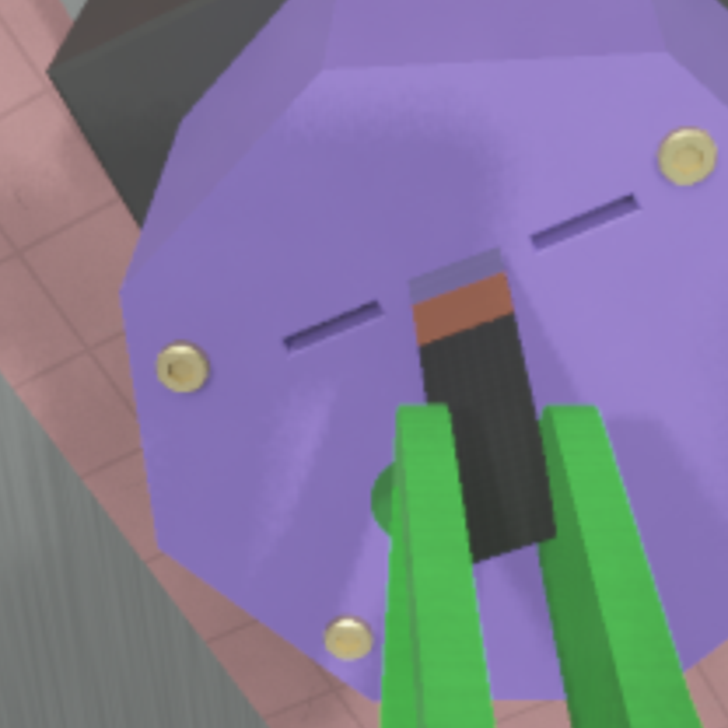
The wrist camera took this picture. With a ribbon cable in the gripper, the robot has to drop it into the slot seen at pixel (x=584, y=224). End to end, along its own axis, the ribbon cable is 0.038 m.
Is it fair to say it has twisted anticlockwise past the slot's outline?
No
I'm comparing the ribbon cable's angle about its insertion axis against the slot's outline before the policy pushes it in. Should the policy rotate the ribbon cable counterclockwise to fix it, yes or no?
Yes.
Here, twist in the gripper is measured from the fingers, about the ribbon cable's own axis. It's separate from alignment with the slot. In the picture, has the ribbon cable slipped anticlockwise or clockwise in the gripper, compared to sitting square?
anticlockwise
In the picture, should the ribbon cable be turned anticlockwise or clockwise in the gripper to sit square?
clockwise
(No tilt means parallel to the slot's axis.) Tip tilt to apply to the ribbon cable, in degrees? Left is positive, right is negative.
-5°
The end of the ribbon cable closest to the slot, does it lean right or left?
It leans left.
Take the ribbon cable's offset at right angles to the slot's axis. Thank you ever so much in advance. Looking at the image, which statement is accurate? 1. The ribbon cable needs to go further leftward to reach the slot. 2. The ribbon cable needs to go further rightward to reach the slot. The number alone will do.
2
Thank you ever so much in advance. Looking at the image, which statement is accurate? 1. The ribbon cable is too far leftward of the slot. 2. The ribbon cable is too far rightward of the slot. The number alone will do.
1
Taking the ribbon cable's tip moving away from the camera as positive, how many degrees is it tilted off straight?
-11°
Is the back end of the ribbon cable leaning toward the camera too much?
No
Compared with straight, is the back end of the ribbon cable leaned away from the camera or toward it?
Away from the camera
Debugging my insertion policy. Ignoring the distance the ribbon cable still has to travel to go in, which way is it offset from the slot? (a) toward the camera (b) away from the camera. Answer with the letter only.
b
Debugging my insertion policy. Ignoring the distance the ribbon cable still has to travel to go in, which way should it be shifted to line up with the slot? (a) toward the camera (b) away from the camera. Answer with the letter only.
a
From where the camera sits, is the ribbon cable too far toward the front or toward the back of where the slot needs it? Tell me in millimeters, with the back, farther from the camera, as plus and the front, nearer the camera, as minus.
+2.8 mm
